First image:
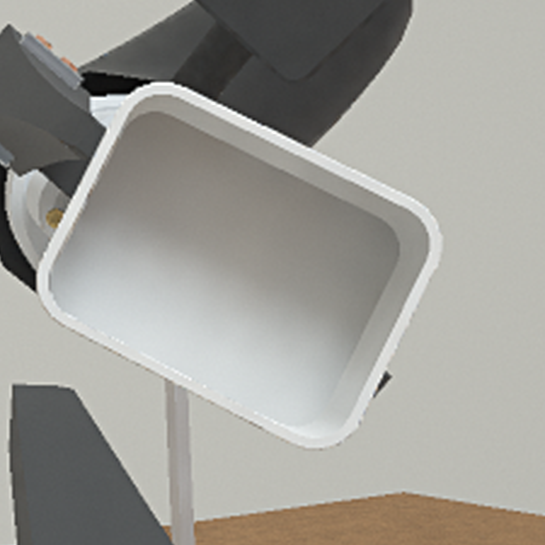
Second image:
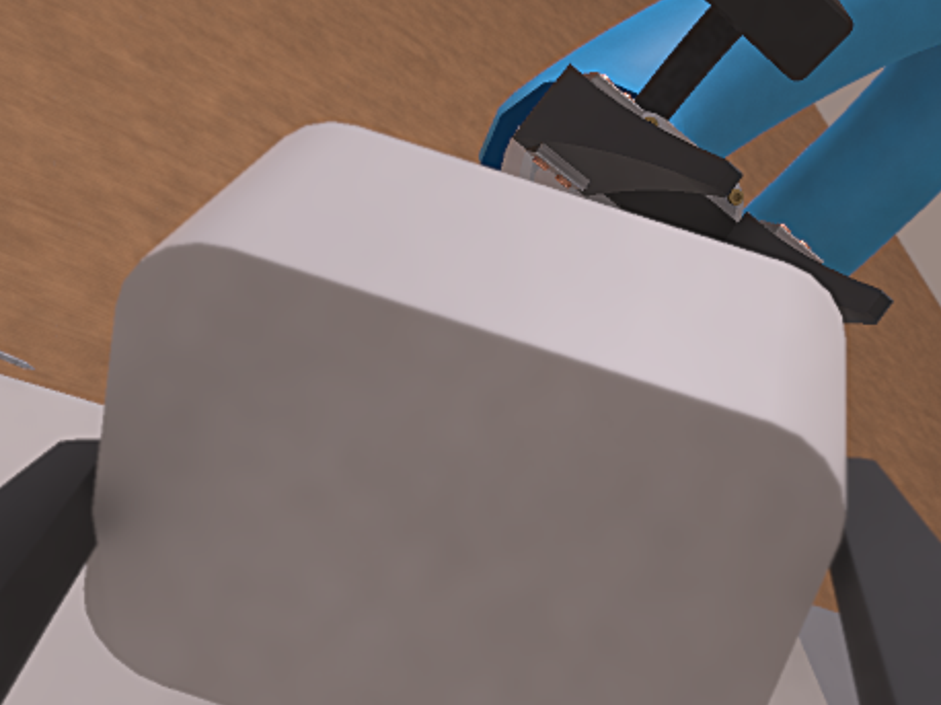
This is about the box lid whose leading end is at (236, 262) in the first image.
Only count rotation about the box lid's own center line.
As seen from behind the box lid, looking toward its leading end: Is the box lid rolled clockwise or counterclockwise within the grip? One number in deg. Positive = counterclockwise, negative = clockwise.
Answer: -14

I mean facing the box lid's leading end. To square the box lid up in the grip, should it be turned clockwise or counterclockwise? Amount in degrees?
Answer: 14° clockwise

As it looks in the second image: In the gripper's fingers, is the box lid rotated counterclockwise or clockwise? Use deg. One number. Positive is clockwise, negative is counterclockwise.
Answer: 14
